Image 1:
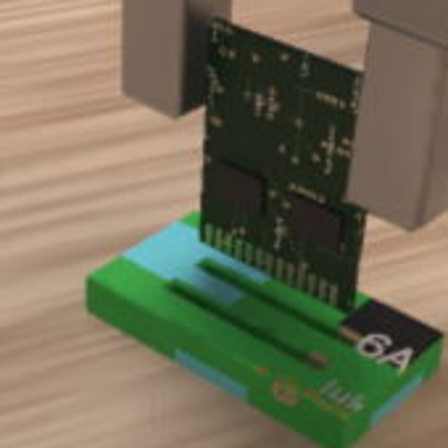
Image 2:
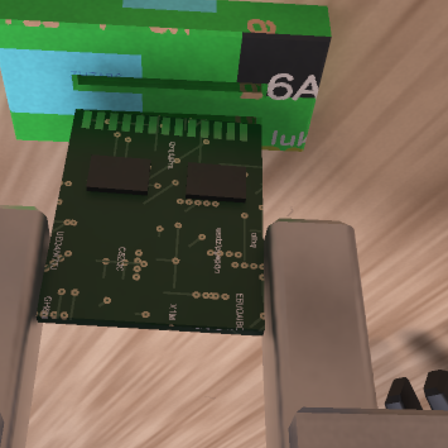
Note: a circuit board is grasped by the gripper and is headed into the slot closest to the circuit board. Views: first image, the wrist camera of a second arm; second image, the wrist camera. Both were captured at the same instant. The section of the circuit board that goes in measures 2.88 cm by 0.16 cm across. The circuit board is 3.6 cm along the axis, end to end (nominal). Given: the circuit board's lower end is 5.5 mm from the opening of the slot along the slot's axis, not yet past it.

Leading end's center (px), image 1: (273, 275)
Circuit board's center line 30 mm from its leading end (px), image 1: (290, 92)

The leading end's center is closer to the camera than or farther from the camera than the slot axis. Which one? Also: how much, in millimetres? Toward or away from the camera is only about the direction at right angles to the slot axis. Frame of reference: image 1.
Closer, 1.2 mm
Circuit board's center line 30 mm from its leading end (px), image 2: (154, 284)
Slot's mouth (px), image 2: (170, 87)

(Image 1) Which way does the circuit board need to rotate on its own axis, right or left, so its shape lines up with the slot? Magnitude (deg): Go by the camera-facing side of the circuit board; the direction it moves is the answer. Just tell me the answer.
Right, 1°
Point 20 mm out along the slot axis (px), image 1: (287, 190)

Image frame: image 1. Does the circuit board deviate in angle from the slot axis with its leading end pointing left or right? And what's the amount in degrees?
0°
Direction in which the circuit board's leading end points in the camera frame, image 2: [0.01, -0.79, 0.61]
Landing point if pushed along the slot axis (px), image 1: (270, 304)
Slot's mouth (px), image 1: (276, 300)
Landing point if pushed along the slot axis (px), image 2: (170, 93)
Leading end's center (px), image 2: (169, 119)

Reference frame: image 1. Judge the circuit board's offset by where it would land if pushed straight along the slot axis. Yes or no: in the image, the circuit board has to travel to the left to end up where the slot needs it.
No

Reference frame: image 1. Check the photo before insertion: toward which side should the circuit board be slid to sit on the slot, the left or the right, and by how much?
The right, 0.8 mm
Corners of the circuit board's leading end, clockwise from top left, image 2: (75, 108), (261, 123), (260, 130), (76, 115)

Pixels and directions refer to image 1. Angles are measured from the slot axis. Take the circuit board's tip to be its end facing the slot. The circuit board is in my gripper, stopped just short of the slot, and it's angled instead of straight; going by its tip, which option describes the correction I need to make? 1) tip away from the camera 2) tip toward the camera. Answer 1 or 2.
1

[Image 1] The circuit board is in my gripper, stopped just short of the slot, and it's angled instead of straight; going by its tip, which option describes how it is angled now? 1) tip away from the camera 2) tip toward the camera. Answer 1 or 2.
2
